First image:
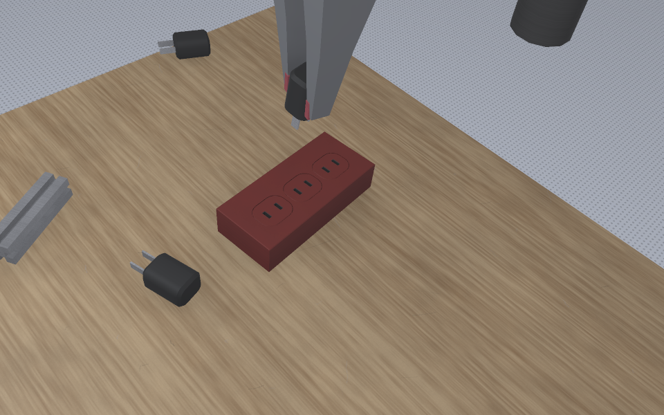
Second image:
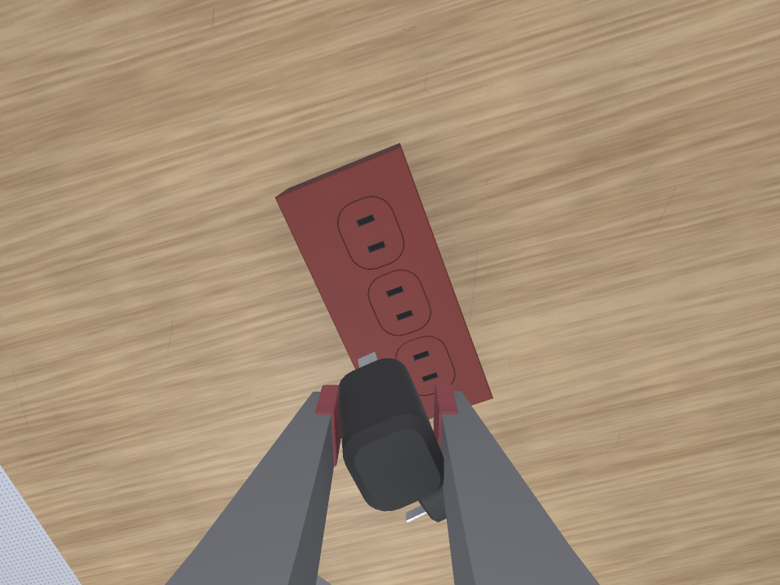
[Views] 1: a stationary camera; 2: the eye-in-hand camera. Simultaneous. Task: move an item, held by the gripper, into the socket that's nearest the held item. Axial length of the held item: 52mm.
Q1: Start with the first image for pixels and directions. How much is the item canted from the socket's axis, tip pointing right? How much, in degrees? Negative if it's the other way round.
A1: -6
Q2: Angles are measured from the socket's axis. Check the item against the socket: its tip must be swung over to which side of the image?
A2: Right
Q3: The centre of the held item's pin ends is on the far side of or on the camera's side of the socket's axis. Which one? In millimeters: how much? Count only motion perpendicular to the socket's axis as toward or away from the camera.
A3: far side, 7.9 mm
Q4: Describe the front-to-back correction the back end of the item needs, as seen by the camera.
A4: Leaning away from the camera
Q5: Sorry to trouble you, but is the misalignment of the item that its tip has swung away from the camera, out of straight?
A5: Yes
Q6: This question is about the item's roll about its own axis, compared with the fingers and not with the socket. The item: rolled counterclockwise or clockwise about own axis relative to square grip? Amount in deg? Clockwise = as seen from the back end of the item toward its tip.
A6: counterclockwise, 22°
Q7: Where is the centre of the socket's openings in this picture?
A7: [302, 187]
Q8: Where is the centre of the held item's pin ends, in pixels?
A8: [300, 123]
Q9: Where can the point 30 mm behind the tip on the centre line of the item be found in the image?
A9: [306, 95]
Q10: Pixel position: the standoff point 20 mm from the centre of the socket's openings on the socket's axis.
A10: [304, 170]
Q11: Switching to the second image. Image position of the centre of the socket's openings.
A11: [399, 303]
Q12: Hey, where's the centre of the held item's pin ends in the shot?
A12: [374, 371]
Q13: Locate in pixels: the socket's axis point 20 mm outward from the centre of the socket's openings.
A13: [400, 320]
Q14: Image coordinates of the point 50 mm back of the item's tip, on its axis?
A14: [397, 466]
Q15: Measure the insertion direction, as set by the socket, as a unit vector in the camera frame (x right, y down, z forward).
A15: [0.00, -0.34, 0.94]
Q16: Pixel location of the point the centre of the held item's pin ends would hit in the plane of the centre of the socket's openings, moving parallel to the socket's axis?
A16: [378, 306]
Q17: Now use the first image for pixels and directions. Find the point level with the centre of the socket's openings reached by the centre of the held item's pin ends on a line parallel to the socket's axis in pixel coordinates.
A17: [296, 179]
